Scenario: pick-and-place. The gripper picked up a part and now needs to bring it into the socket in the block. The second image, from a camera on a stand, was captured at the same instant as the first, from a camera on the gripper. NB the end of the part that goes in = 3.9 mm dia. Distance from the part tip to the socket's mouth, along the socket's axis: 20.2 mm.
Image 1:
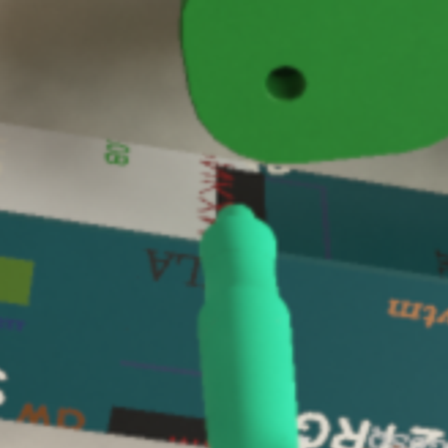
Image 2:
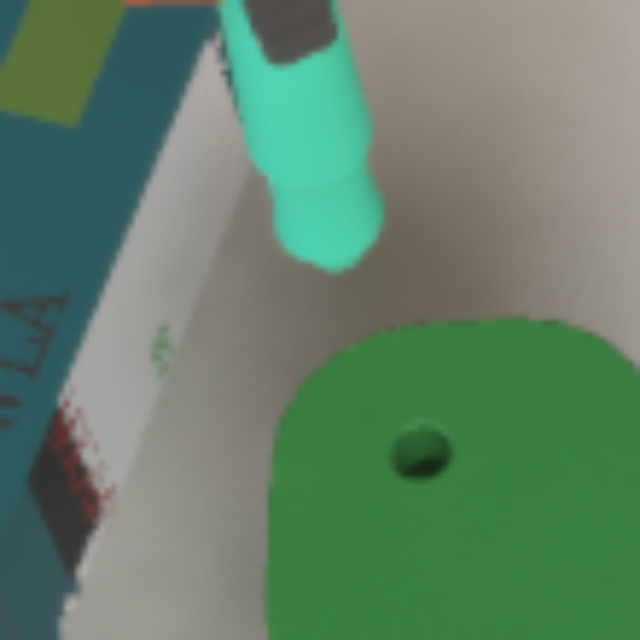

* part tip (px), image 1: (235,219)
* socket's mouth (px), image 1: (284,84)
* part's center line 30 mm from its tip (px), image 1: (250,406)
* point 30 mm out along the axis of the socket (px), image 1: (292,248)
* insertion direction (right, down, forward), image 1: [-0.01, -0.63, 0.78]
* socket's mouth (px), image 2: (420,451)
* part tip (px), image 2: (336,247)
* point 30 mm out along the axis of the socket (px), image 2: (355,251)
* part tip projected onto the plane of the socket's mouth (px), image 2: (380,381)
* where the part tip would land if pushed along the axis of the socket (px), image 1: (235,113)
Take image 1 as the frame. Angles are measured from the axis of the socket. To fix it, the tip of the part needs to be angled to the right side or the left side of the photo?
It needs to be angled to the right side.
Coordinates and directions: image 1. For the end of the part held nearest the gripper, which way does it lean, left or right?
right
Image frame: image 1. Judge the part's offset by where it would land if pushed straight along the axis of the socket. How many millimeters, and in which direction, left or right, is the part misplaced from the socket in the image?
6 mm, left
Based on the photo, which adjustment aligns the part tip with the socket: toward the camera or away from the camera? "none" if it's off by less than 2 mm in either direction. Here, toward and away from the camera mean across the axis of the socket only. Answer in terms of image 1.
toward
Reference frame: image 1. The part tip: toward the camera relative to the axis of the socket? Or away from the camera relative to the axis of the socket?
away
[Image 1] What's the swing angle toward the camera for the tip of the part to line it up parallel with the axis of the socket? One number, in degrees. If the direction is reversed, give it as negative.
3
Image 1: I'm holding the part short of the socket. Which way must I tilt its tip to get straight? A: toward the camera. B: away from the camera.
A
